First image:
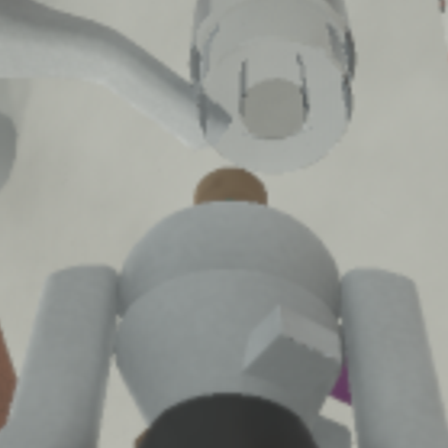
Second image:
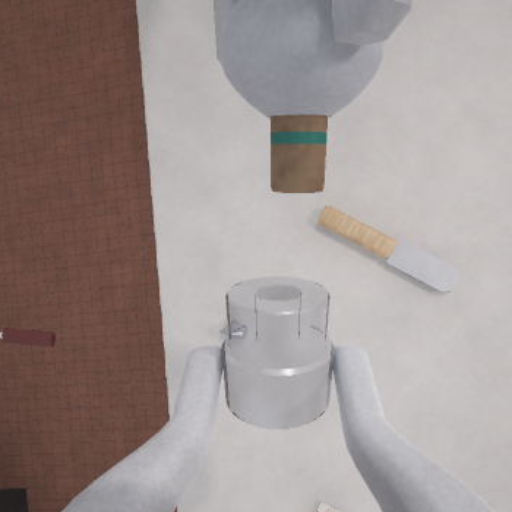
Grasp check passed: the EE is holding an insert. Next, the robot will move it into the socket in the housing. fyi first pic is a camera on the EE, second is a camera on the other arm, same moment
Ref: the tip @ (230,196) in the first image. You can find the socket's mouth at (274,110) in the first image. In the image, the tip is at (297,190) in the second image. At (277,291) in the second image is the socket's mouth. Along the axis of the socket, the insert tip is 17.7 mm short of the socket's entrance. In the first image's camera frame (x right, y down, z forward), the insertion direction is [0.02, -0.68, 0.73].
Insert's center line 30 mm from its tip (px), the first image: (228,418)
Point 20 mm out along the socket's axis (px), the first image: (280,209)
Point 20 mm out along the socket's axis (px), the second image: (277,171)
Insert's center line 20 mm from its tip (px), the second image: (301,15)
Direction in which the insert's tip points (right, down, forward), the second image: [0.00, 0.87, 0.49]
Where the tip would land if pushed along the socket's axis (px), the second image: (294,300)
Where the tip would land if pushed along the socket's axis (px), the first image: (231,110)
